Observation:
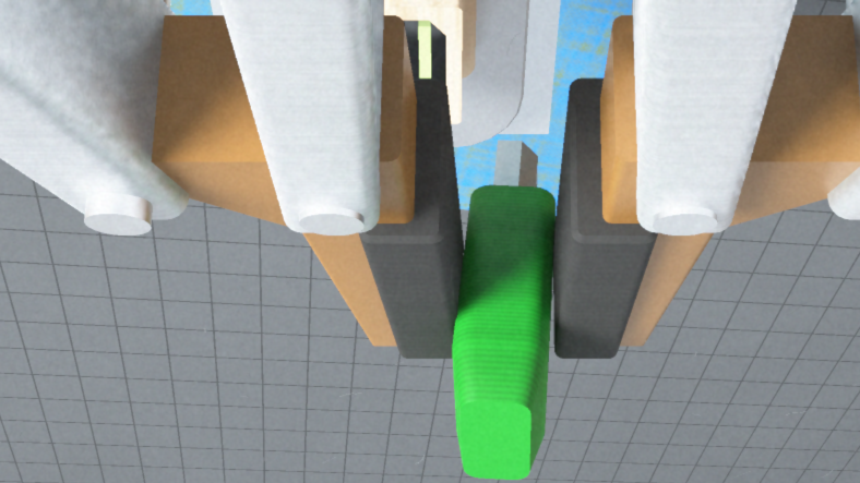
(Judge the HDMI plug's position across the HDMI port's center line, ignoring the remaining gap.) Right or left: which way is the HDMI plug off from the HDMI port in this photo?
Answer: It's off to the right.
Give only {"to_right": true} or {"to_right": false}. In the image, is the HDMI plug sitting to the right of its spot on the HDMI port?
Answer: {"to_right": true}
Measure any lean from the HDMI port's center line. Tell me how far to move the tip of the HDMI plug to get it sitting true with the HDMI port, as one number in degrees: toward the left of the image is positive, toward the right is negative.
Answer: 6°
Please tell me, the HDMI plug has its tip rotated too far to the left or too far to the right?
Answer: Too far to the right.
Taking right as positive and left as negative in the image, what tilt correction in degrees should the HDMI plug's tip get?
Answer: -6°
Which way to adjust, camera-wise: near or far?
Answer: Near.
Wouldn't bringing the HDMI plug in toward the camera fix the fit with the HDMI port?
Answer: Yes
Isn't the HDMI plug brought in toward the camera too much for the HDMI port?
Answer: No
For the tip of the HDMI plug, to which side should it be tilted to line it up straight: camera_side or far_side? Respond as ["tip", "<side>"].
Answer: ["tip", "camera_side"]
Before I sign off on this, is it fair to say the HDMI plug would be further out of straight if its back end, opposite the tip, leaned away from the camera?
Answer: No
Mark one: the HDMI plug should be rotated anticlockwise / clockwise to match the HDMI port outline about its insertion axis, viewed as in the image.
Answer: clockwise
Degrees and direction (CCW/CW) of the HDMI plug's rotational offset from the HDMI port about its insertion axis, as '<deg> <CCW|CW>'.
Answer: 2 CCW
